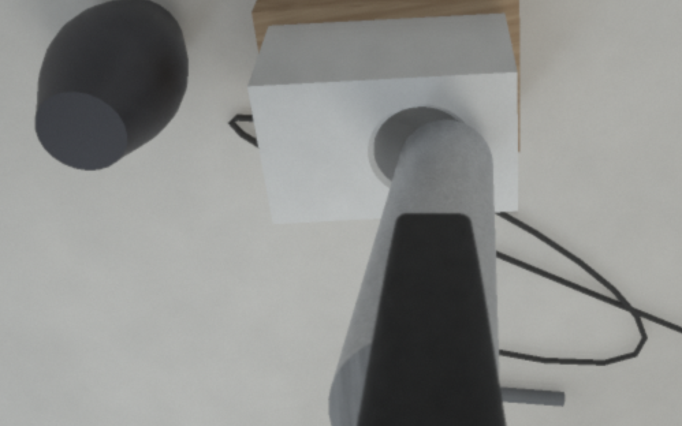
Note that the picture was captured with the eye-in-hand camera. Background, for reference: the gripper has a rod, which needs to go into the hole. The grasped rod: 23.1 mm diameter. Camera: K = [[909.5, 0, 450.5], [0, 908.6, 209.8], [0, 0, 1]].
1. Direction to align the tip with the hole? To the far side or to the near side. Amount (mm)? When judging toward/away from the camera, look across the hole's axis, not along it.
1 mm to the near side
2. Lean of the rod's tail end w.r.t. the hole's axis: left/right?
Left
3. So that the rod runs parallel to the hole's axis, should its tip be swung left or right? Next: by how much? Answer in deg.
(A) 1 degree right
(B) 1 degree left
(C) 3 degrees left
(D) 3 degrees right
C
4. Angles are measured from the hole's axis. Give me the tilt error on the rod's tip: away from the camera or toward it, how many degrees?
Away from the camera, 13°
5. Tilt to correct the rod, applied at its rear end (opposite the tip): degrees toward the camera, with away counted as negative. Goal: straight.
-13°
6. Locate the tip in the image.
[445, 165]
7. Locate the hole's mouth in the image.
[421, 152]
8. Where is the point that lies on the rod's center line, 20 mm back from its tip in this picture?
[442, 192]
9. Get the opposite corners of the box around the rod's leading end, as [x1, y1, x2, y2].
[399, 120, 492, 209]
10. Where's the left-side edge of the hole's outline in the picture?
[373, 153]
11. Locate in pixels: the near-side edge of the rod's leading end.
[445, 119]
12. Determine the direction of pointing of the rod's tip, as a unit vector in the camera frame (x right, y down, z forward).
[0.03, -0.35, 0.94]
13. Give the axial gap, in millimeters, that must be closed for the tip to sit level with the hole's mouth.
6 mm
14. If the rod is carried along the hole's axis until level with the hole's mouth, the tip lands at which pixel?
[445, 153]
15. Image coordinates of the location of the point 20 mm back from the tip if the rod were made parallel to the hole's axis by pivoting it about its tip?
[448, 210]
